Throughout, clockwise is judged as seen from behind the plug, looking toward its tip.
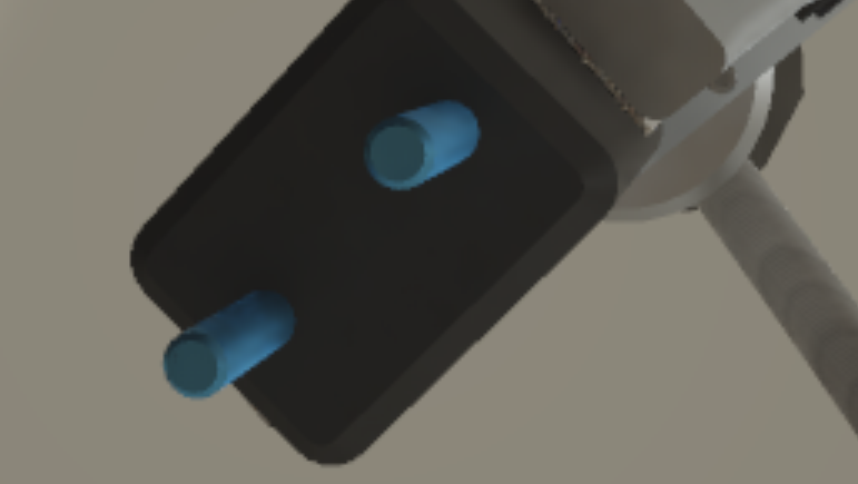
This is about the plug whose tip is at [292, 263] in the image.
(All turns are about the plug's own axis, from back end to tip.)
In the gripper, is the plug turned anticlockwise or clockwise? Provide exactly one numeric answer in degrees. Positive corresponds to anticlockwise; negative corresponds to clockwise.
-5.2
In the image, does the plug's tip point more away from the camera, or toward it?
Toward
